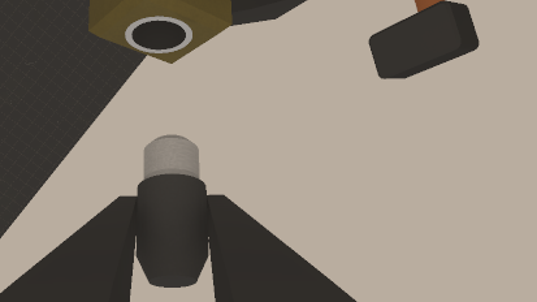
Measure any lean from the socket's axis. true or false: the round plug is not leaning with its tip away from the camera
false

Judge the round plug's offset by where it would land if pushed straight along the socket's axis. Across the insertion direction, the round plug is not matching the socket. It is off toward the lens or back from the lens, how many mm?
Back from the lens, 2 mm.

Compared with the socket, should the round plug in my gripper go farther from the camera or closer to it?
It should go closer to the camera.

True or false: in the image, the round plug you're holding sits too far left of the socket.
False
